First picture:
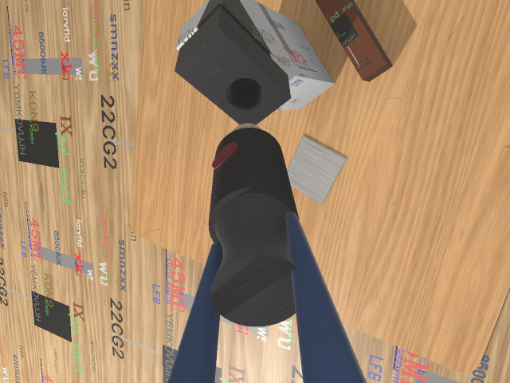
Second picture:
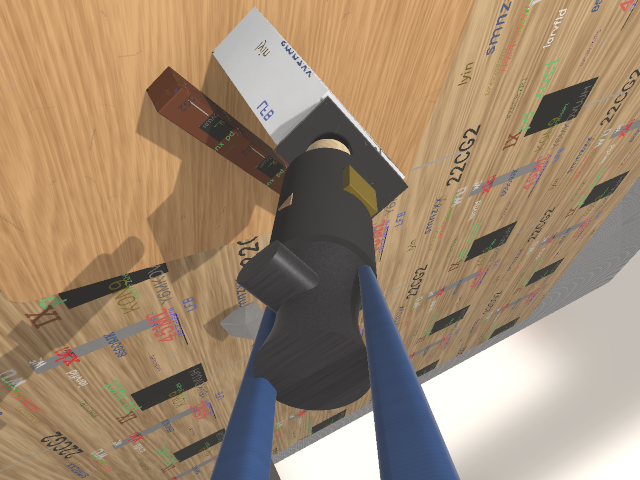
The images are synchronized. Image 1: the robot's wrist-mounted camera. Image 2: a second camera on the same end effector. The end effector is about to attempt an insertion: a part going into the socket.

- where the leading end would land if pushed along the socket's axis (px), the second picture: (327, 147)

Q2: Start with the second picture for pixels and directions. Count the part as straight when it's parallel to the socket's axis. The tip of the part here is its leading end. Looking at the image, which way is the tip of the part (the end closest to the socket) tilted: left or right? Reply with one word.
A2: right

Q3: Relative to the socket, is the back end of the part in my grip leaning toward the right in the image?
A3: No

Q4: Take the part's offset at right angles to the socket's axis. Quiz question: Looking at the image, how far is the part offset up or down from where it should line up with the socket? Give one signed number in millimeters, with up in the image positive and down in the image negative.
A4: +3.0 mm

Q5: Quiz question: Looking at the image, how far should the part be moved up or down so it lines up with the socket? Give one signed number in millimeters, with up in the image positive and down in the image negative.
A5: -3.0 mm
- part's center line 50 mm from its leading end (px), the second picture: (322, 245)
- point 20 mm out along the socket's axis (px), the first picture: (245, 119)
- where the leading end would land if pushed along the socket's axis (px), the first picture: (247, 99)
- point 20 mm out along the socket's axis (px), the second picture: (329, 163)
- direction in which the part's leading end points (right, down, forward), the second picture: [0.04, -0.57, 0.82]
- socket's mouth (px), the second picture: (329, 155)
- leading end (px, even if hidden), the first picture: (247, 140)

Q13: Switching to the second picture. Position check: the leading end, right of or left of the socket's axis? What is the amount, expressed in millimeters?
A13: left, 0.9 mm

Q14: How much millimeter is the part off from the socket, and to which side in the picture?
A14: 0.9 mm to the left
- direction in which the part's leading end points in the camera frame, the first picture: [-0.05, -0.51, 0.86]
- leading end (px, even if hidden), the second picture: (327, 159)
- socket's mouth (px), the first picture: (245, 94)

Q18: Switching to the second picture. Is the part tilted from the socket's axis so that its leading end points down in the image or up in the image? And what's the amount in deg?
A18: up, 16.8 degrees

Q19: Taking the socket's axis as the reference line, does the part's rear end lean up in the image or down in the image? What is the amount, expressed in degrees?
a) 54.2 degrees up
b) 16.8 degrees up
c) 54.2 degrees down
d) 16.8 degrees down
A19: d
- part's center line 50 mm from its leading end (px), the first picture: (252, 200)

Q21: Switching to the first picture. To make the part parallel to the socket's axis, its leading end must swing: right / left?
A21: right

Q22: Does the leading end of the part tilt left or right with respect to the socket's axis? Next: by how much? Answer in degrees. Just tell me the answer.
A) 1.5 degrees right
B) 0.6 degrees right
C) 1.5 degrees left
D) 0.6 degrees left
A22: C

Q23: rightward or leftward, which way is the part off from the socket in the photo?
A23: rightward

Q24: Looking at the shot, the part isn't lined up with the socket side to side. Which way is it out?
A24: Right
